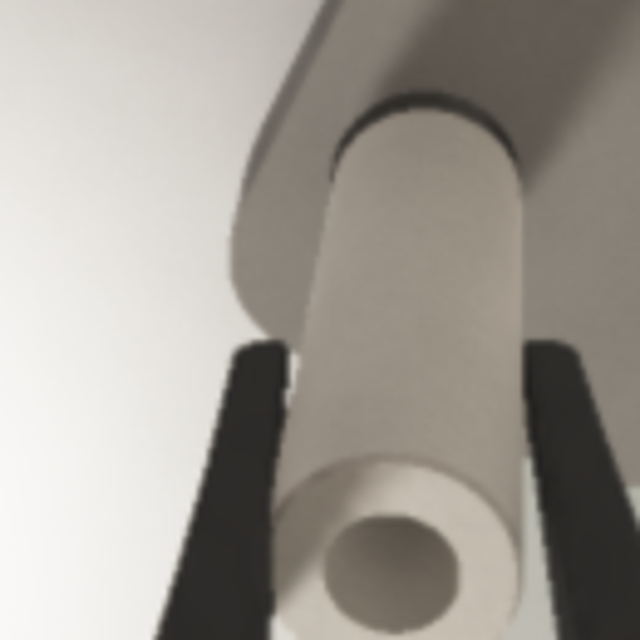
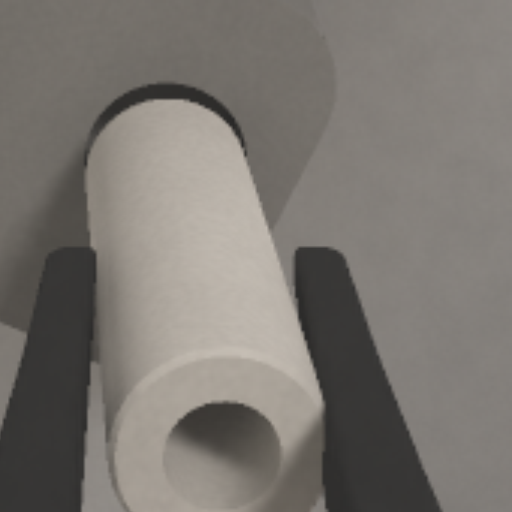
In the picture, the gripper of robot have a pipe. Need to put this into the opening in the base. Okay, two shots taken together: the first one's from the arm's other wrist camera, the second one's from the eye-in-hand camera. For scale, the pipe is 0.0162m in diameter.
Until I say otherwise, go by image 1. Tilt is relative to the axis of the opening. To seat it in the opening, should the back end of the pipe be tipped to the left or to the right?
right
